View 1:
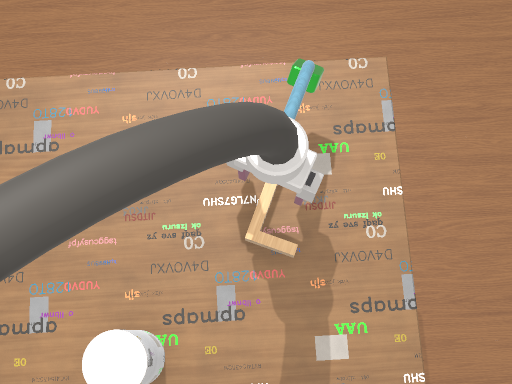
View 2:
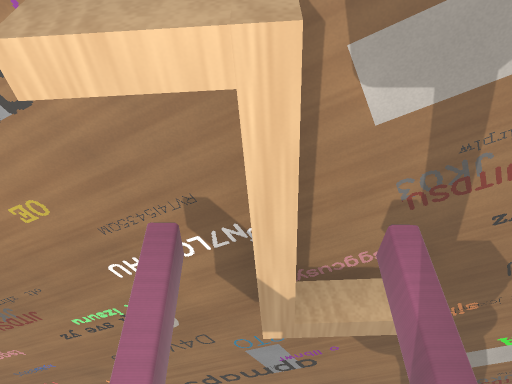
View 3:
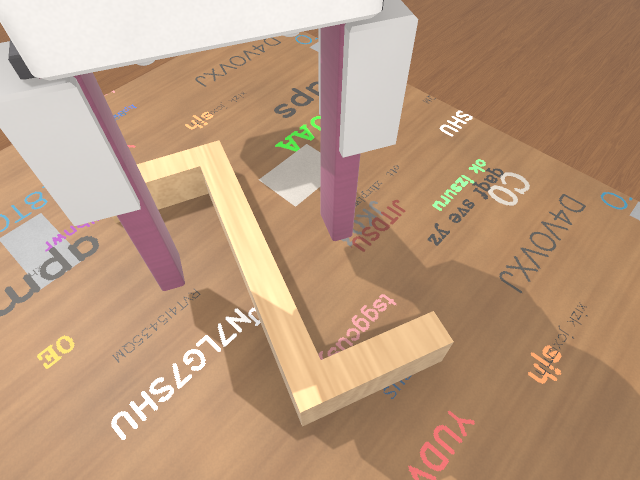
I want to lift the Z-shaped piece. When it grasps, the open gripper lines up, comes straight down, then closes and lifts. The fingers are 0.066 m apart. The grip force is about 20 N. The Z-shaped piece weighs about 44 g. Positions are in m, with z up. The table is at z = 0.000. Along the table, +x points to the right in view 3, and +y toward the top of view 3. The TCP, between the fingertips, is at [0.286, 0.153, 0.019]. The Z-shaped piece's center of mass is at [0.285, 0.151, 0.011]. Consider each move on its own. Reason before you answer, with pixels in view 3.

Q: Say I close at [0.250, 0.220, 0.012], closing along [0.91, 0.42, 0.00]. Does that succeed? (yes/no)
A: Open fingertips: [141, 171] and [259, 135]
Their height above the table: 0.012 m
Way in: a finger hits the Z-shaped piece at [121, 174].
Answer: no

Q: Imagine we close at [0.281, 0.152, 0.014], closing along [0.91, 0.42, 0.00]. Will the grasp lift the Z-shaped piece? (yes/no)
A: Open fingertips: [175, 283] and [312, 231]
Their height above the table: 0.014 m
Way in: clear.
The fingers overlap it by 0.007 m from their tips.
Width at the pads: 0.014 m
Once gripped, the pads press on it head-on.
Weight: about 44 g
Center of mass: [254, 261], 0.002 m horizontally from the middle of where it's gripped
The pads can hold that.
Answer: yes

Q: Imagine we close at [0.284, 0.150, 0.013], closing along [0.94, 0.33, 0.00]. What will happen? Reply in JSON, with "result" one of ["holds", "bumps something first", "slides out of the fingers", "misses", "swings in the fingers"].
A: Open fingertips: [180, 282] and [321, 241]
Their height above the table: 0.013 m
Way in: clear.
The fingers overlap it by 0.008 m from their tips.
Width at the pads: 0.014 m
Once gripped, the pads press on it head-on.
Weight: about 44 g
Center of mass: [254, 261], 0.001 m horizontally from the middle of where it's gripped
The pads can hold that.
Answer: {"result": "holds"}

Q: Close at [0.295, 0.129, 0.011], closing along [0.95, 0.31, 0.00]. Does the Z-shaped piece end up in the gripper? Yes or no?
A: Open fingertips: [197, 326] and [346, 283]
Their height above the table: 0.011 m
Way in: clear.
The fingers overlap it by 0.010 m from their tips.
Width at the pads: 0.015 m
Once gripped, the pads press on it head-on.
Weight: about 44 g
Center of mass: [254, 261], 0.025 m horizontally from the middle of where it's gripped
The pads can hold that.
Answer: Yes

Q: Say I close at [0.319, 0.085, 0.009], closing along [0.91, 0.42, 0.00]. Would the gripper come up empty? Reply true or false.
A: Open fingertips: [250, 451] and [407, 374]
Their height above the table: 0.009 m
Way in: a finger hits the Z-shaped piece at [421, 337].
Answer: true

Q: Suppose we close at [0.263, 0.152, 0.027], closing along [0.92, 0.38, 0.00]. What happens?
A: Open fingertips: [121, 264] and [272, 216]
Their height above the table: 0.027 m
Way in: clear.
Between the pads: nothing. They close 0.006 m short of it.
Answer: The fingers miss it, and close on air.
